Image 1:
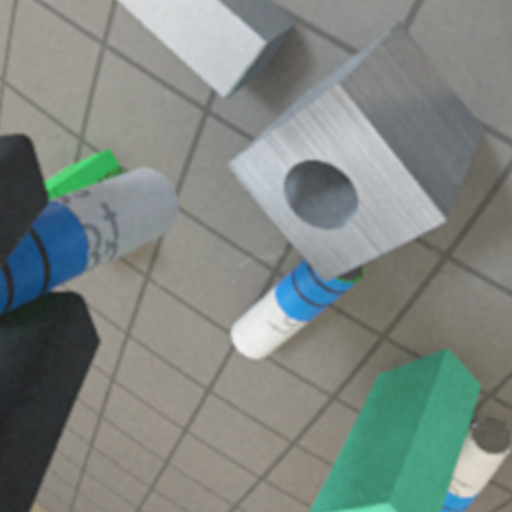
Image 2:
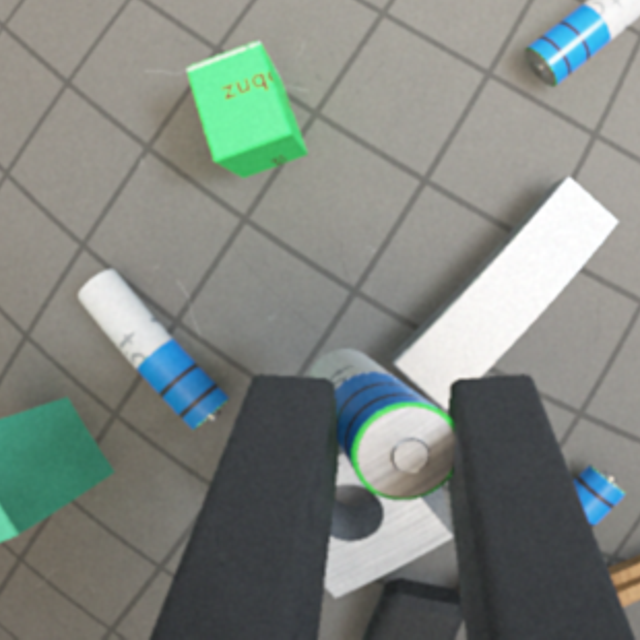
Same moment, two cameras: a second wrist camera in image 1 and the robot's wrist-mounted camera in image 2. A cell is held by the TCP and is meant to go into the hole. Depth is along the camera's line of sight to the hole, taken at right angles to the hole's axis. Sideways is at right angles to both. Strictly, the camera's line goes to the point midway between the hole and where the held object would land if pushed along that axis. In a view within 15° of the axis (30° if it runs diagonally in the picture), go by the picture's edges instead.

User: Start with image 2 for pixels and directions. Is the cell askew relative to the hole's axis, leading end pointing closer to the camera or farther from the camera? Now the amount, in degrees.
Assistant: Farther, 3°
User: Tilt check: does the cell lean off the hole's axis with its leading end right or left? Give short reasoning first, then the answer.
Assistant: Leading end at (344, 381)
50 mm back along its center line: (408, 453)
If it were straight, that would be at (314, 454)
The difference has a component of 91.4 px right
At about 7.98 px/mm, that's 91.4 / 7.98 = 11.5 mm
Its back end leans asin(11.5 / 50) = 13° that way, so its leading end points left
So: Left
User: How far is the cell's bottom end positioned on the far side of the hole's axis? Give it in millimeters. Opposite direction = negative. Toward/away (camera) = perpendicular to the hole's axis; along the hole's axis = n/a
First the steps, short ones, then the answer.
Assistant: Image 2: leading end at (344, 381), hole at (349, 513)
Image 1: leading end at (151, 201), hole at (320, 195)
Let g be the gap along the axis, d the offset away from image 2's camera, and s the offset to the right in image 2
s ≈ -7.6 mm
In image 2 it looks -27.3 mm out along the axis: 0.41 g + 0.91 d + 0.06 s = -27.3
In image 1 it looks 22.2 mm out along the axis: 0.62 g - 0.35 d - 0.7 s = 22.2
Solving: g = 8.4 mm, d = -33.3 mm
So: -33.3
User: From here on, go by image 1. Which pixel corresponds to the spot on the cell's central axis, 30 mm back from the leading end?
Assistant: (46, 245)
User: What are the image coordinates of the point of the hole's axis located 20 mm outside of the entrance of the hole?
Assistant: (274, 253)
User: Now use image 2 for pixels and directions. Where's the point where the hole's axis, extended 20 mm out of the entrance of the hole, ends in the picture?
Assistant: (342, 550)
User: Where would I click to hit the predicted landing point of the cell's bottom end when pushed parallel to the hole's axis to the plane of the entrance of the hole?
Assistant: (346, 374)
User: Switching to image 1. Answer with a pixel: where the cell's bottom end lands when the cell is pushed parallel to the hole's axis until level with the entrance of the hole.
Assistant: (173, 182)
